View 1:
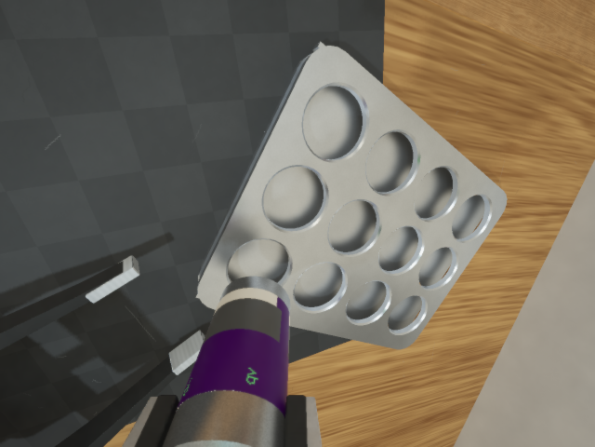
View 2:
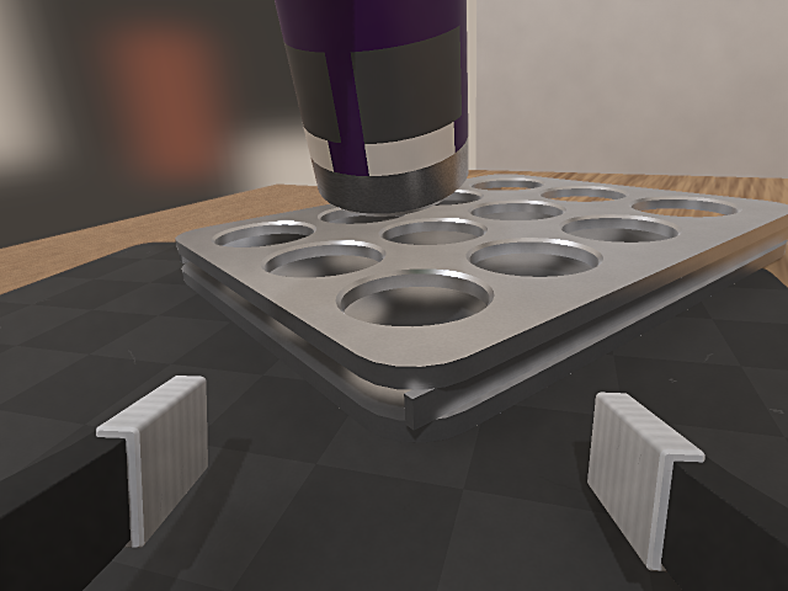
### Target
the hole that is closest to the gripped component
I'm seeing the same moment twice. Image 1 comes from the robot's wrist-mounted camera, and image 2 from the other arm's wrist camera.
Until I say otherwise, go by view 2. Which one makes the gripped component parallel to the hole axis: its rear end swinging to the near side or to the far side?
Far side
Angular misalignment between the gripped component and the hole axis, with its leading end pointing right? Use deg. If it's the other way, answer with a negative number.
3
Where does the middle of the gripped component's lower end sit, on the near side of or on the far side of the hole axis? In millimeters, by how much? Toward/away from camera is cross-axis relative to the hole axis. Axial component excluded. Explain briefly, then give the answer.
View 2: leading end at (393, 180), hole at (414, 293)
View 1: leading end at (256, 301), hole at (260, 269)
Let g be the gap along the axis, d the offset away from view 2's camera, and s the offset to the right in view 2
s ≈ -4.4 mm
In view 2 it looks 29.6 mm out along the axis: 0.93 g + 0.36 d + 0.01 s = 29.6
In view 1 it looks -8.8 mm across the axis (right is positive): 0.99 d + 0.14 s = -8.8
Solving: g = 35.1 mm, d = -8.3 mm
Final answer: Near side, 8.3 mm
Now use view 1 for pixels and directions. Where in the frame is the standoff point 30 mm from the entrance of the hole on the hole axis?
(270, 294)
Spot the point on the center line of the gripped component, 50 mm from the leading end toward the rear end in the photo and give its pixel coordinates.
(237, 392)
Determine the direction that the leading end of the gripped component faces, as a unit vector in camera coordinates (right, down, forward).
[0.00, -0.43, 0.90]
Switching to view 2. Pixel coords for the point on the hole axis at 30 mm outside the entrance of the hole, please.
(410, 192)
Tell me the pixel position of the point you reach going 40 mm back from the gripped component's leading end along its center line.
(372, 6)
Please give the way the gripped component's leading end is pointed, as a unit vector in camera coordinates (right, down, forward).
[0.11, 0.75, 0.66]
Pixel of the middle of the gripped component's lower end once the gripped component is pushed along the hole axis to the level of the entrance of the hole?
(399, 304)
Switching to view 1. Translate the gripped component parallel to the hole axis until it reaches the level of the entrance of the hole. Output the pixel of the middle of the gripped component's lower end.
(247, 270)
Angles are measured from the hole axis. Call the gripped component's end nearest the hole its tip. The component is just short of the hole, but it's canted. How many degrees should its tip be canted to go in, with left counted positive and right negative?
+19°
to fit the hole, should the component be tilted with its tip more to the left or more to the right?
left
